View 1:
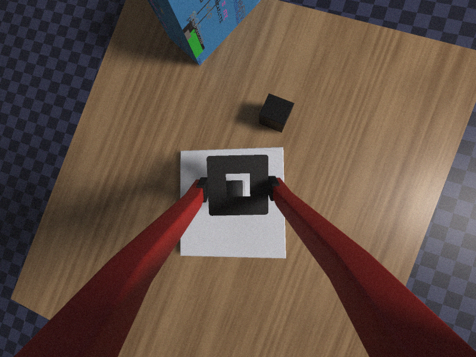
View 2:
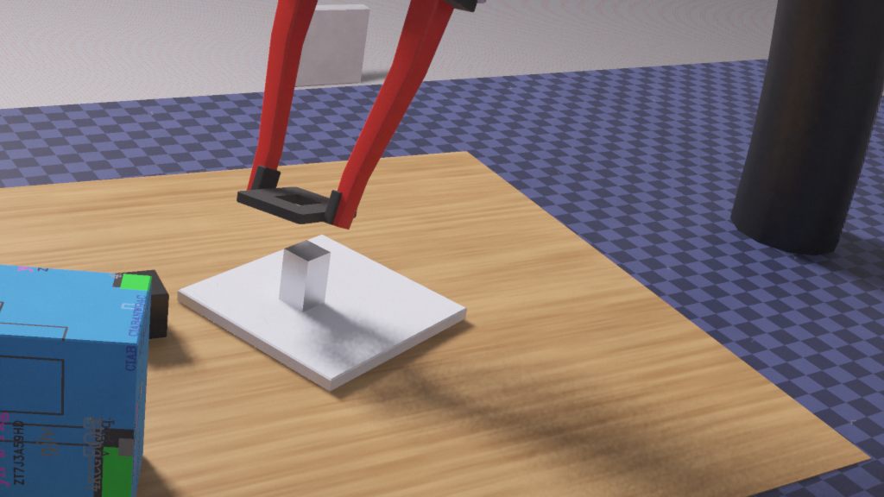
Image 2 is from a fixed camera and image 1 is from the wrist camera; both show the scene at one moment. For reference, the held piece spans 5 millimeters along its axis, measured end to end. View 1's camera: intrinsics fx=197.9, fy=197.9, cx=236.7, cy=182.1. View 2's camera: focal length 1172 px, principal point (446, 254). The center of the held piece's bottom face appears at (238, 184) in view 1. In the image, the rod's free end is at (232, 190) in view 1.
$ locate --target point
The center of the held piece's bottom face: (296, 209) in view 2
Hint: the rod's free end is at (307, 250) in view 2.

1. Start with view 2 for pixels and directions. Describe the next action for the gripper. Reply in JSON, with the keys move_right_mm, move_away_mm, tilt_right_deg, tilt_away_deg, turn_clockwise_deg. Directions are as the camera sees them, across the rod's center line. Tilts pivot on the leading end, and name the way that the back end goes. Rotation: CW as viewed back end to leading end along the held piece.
{"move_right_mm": 7.3, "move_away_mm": -1.5, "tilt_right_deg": -2, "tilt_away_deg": -12, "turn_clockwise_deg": 0}
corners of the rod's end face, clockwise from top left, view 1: (223, 180), (242, 180), (242, 200), (223, 200)
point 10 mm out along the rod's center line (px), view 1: (231, 190)
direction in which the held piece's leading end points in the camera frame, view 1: [0.00, -0.14, 0.99]
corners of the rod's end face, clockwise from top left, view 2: (283, 248), (306, 239), (331, 252), (308, 261)
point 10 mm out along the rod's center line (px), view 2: (309, 232)
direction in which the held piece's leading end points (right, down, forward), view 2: [-0.18, 0.95, 0.24]
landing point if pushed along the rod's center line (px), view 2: (292, 247)
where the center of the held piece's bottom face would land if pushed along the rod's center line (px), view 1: (240, 185)
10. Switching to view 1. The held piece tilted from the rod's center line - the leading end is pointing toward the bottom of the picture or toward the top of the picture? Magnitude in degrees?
up, 10.6°
